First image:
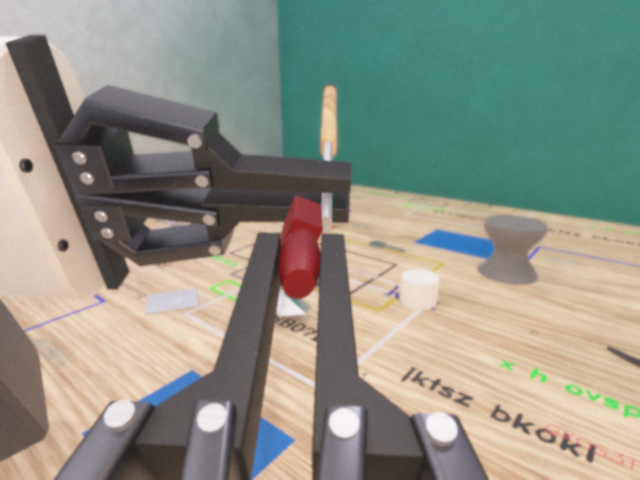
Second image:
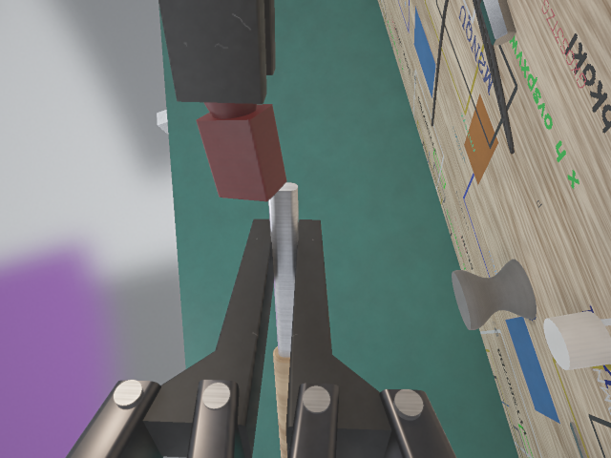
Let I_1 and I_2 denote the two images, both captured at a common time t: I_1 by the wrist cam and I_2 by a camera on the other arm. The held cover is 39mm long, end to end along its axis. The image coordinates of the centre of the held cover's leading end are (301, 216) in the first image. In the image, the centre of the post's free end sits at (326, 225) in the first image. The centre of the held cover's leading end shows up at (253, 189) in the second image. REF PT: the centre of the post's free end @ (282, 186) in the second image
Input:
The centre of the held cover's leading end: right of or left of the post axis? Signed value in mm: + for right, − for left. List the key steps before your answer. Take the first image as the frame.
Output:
Leading end at (301, 216), post at (326, 225)
Gap along the axis ≈ 3.7 mm
Pushed straight on, it lands at (302, 210)
Its miss has a component of 24.9 px left
Scale that way ≈ 2.99 px/mm
Offset = 24.9 / 2.99 = 8.3 mm
Answer: -8.3
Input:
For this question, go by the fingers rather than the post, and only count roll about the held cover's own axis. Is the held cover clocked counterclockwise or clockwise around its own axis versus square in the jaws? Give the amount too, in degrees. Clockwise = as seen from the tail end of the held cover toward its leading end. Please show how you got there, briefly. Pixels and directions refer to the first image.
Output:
Across its leading end, its midline runs from (288, 211) to (314, 221)
Square in the fingers, that would run from (287, 216) to (315, 216)
So it's rolled about 22° clockwise
Answer: Clockwise, 22°
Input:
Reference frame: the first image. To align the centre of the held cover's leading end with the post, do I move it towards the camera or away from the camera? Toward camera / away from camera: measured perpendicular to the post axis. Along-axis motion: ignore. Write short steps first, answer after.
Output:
The first image: leading end at (301, 216), post at (326, 225)
The second image: leading end at (253, 189), post at (282, 186)
Let g be the gap along the axis, d the offset away from the first image's camera, and s the offset to the right in the first image
s ≈ -8.4 mm
In the first image it looks -2.5 mm out along the axis: 0.57 g + 0.82 d + 0.04 s = -2.5
In the second image it looks -0.5 mm out along the axis: 0.87 g - 0.08 d + 0.49 s = -0.5
Solving: g = 3.7 mm, d = -5.2 mm
Answer: Away
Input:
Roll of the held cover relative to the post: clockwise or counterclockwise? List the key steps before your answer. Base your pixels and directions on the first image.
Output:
Across its leading end, its midline runs from (288, 211) to (314, 221)
Matched to the post, that would run from (287, 216) to (315, 216)
So it's rolled about 22° clockwise
Answer: Clockwise
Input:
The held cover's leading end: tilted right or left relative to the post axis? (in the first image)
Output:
Left
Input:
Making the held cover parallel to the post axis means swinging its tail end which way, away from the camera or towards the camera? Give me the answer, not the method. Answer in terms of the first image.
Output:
Away
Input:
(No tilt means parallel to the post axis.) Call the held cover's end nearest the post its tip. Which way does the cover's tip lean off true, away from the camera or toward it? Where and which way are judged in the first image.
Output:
Away
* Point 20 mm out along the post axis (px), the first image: (325, 263)
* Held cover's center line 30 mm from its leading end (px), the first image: (299, 265)
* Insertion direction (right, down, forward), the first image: [0.05, -0.59, 0.80]
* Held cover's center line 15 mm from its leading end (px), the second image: (236, 122)
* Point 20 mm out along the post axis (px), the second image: (279, 102)
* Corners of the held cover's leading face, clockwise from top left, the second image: (217, 198), (240, 178), (288, 181), (268, 202)
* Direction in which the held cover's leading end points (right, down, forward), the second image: [0.16, 0.83, 0.53]
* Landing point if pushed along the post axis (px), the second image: (254, 204)
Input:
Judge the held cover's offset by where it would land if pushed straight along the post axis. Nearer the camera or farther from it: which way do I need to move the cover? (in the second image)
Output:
Farther from it.
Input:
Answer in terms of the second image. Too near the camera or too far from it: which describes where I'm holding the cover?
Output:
Too near the camera.
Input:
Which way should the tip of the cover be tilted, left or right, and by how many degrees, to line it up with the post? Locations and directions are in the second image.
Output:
Left, 8 degrees
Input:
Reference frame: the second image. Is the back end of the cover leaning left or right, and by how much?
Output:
Left, 8°
